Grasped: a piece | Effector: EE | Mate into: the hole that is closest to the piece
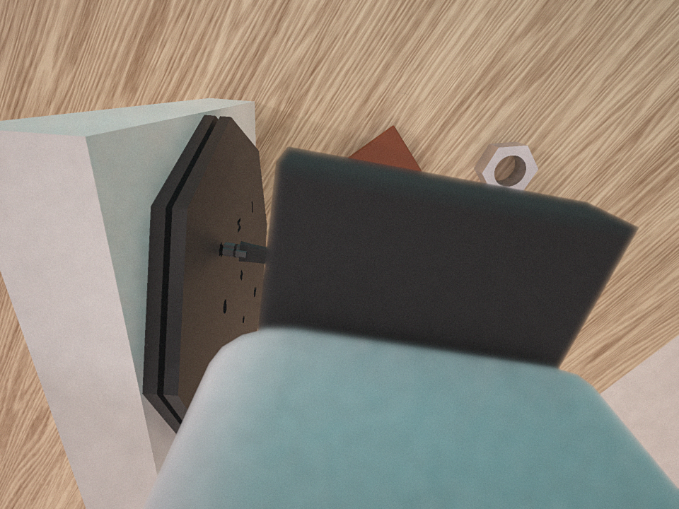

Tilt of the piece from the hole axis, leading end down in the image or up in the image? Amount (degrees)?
Up, 6°
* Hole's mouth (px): (221, 249)
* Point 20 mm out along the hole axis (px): (269, 253)

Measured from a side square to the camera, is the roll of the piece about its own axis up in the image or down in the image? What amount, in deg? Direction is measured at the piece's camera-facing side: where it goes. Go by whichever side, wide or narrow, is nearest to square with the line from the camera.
Can't tell exactly from this view: somewhere between 0° and 38° down. I'd look again from closer, or from another side.

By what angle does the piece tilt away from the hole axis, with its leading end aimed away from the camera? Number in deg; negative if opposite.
-3
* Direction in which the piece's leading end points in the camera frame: [-0.98, -0.16, -0.08]
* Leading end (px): (224, 248)
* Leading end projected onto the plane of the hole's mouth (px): (222, 248)

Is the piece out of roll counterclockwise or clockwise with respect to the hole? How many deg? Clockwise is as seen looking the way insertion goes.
Unclear from this view: somewhere between 18° clockwise and 20° counterclockwise. A closer look or another angle would help.

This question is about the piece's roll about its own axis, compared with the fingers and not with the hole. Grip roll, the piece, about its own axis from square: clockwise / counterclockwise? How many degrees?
Unclear from this view: probably between 23° clockwise and 15° counterclockwise. A closer look or another angle would help.
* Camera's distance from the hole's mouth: 15.9 cm
